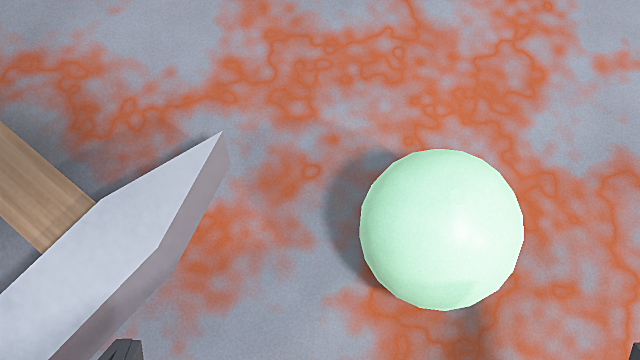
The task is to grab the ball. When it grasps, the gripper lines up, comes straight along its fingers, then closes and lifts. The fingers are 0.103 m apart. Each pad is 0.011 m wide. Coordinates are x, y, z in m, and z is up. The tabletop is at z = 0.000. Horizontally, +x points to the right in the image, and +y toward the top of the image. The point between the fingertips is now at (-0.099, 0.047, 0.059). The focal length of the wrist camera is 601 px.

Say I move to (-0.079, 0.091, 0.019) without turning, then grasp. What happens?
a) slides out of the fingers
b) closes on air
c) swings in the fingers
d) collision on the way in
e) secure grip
e

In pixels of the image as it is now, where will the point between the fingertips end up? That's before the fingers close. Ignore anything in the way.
(428, 228)

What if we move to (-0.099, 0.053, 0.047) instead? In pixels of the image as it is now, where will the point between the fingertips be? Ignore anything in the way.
(379, 338)

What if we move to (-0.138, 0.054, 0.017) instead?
(226, 355)

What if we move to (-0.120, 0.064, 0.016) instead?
(291, 319)
